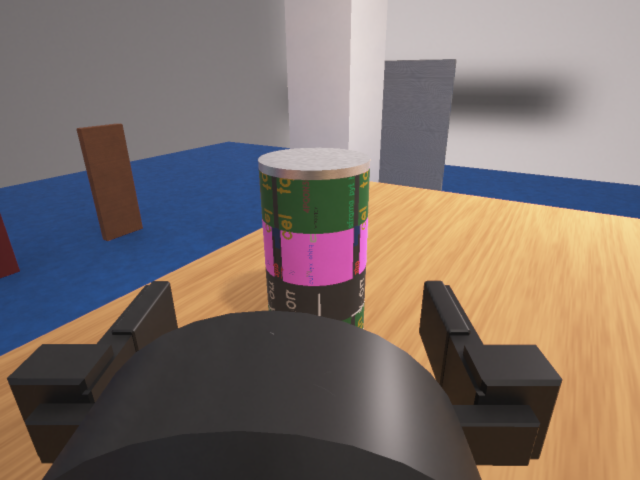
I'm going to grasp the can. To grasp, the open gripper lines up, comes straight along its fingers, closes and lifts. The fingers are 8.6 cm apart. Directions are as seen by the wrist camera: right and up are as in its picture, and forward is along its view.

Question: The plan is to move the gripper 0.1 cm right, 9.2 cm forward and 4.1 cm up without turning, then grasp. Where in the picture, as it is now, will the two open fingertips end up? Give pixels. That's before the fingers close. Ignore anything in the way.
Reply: [234, 210] and [382, 209]

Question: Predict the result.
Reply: It slips out of the fingers as they lift.
